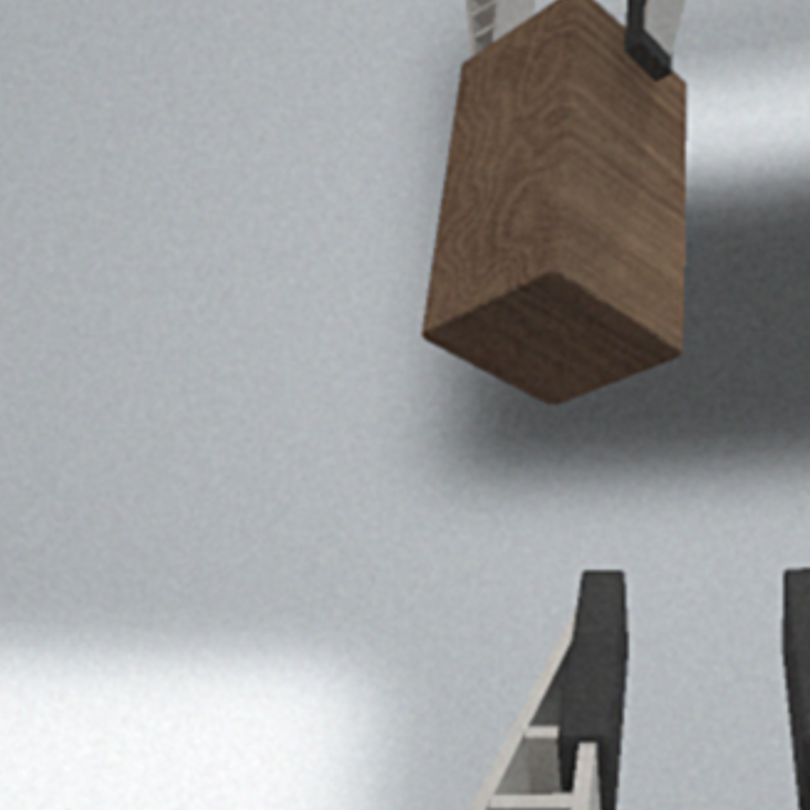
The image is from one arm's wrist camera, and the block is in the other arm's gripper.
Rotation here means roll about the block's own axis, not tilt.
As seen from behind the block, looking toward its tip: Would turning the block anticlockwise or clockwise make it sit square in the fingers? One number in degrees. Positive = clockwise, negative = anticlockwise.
-4

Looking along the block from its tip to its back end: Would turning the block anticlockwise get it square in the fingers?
no
